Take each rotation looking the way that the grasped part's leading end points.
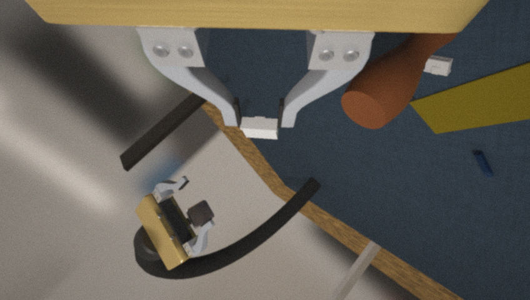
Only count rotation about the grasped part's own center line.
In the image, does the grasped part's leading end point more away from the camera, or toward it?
away
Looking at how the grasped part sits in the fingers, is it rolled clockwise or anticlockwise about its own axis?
clockwise
